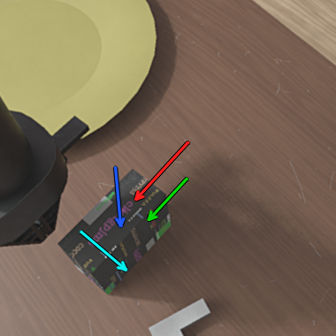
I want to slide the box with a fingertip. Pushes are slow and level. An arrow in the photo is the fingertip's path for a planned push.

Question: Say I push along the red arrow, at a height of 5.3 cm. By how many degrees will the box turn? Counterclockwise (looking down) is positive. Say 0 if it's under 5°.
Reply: 0
